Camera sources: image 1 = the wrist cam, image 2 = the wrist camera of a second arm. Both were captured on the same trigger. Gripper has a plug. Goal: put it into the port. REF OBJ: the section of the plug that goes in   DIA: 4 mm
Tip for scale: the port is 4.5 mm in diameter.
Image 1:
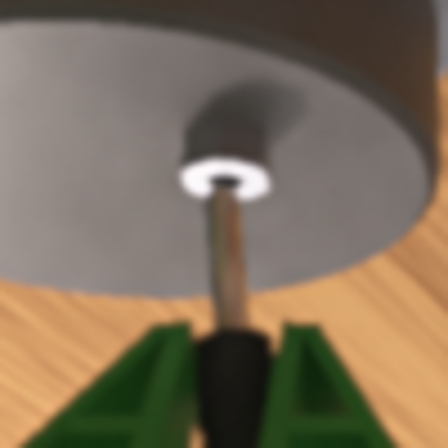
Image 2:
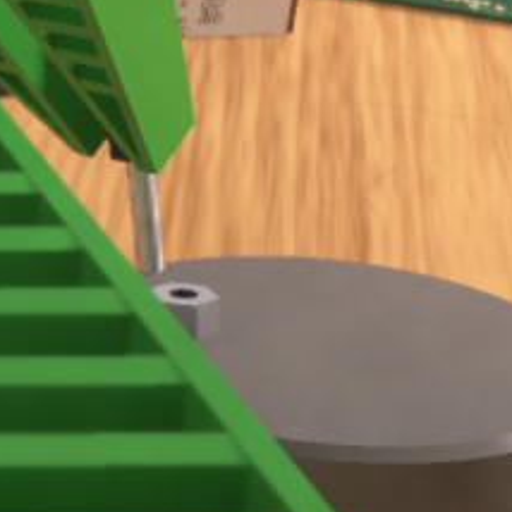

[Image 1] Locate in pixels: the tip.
(221, 192)
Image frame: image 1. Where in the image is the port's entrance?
(226, 180)
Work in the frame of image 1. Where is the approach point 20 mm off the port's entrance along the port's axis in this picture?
(218, 342)
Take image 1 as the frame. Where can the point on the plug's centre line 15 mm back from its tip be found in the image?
(231, 316)
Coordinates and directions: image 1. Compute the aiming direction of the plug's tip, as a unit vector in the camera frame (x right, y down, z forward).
[-0.13, -0.92, 0.38]
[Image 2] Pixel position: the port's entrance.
(183, 294)
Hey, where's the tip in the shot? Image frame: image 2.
(150, 272)
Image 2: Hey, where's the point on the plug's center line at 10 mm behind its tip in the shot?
(143, 207)
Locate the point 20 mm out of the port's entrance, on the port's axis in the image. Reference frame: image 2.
(183, 168)
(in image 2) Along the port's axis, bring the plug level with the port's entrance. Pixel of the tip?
(150, 303)
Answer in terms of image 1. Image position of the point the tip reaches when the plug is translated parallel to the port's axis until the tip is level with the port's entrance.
(223, 153)
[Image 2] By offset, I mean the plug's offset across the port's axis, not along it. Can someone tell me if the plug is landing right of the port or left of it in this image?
It's landing left of it.
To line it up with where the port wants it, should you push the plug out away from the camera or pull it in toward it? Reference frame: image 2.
Push out
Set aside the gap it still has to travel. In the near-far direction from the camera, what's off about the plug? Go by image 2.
It's too near the camera.
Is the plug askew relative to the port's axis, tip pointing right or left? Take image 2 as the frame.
Right
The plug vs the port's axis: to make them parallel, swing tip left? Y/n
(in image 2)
Yes
